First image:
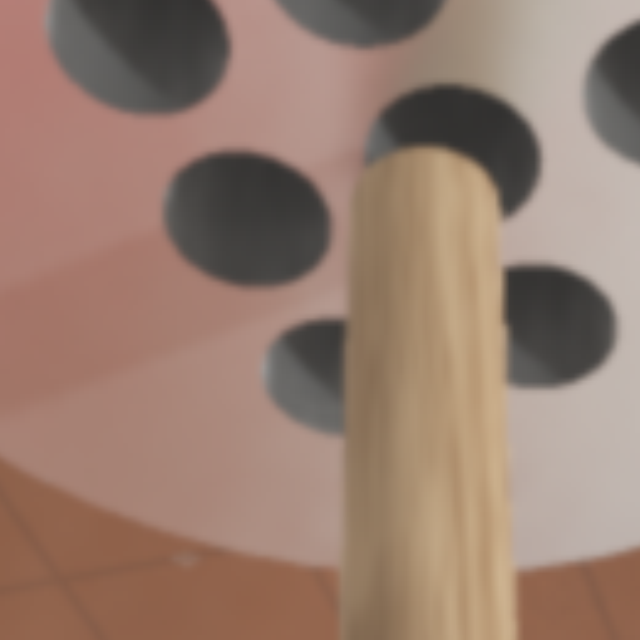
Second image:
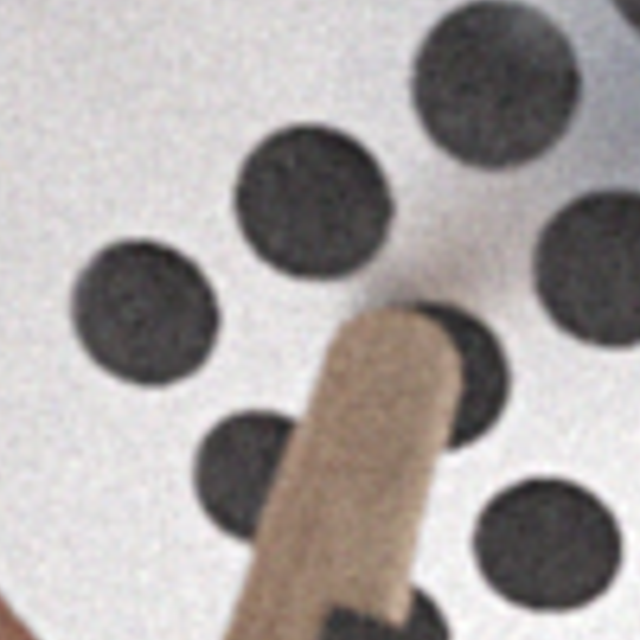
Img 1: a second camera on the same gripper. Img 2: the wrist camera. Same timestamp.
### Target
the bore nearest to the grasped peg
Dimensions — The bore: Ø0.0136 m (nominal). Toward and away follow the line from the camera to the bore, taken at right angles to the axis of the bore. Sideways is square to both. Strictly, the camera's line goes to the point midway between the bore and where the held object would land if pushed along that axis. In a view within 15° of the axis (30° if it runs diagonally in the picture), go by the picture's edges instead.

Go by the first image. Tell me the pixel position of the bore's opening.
(453, 160)
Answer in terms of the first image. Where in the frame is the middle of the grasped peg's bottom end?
(423, 210)
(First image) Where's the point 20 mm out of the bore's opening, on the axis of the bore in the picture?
(431, 340)
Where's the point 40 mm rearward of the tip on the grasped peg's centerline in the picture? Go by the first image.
(427, 602)
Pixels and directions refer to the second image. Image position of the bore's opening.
(432, 380)
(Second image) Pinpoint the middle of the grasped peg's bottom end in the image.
(389, 371)
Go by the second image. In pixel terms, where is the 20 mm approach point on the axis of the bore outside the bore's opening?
(395, 471)
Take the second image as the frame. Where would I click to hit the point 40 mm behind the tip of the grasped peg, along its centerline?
(314, 624)
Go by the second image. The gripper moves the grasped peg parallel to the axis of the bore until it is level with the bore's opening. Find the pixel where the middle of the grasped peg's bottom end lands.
(394, 361)
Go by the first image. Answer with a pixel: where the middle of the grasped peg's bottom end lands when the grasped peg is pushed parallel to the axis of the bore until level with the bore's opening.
(426, 190)
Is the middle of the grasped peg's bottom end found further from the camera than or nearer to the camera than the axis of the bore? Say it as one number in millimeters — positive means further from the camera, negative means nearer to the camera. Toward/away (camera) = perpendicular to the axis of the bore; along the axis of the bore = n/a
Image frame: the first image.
3.1
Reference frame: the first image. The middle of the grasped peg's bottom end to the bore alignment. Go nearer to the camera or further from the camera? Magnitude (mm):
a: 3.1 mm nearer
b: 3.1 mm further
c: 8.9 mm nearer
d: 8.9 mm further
a
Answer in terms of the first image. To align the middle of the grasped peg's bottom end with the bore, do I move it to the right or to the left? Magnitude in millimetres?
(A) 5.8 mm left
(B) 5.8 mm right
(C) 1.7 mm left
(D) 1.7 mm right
D
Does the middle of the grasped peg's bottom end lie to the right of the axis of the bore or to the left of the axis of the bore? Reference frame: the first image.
Left
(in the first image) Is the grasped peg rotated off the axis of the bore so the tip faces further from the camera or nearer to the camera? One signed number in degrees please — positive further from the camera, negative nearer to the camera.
1
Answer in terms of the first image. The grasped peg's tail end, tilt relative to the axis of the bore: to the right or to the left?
Right
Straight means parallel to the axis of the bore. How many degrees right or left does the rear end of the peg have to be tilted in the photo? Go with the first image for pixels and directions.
5° left.
